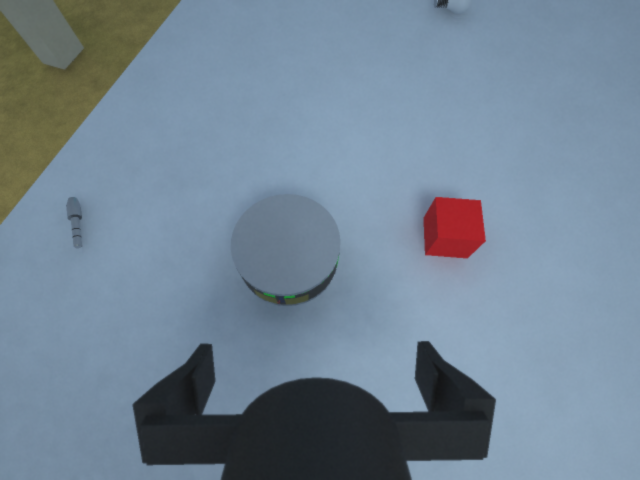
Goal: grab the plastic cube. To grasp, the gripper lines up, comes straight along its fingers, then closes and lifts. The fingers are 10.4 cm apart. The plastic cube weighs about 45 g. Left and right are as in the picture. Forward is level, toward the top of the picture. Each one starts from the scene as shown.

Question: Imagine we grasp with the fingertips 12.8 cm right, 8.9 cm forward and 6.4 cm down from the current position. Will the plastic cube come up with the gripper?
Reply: No.

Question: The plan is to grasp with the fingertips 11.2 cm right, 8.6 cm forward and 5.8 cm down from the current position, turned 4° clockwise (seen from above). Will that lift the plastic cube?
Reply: No

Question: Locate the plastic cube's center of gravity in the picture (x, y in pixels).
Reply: (452, 228)

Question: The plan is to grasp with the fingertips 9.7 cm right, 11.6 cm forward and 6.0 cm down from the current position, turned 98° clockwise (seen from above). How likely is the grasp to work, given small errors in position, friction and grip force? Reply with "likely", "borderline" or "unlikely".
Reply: borderline

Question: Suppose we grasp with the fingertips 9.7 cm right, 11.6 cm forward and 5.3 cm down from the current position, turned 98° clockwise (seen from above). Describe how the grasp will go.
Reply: The fingers miss it, and close on air.

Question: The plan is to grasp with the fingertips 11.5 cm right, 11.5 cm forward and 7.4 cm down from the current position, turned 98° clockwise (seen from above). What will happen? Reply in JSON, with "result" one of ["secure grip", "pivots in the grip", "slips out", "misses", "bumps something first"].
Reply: {"result": "secure grip"}

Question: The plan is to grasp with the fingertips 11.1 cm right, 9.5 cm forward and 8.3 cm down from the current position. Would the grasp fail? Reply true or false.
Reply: false

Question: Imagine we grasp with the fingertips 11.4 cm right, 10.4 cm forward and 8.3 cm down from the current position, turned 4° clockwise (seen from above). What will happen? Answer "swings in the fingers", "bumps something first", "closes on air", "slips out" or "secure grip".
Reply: secure grip

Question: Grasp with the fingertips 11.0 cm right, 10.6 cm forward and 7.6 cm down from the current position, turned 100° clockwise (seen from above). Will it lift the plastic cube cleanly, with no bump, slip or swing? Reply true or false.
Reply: true

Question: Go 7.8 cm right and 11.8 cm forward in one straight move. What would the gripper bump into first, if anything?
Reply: Nothing
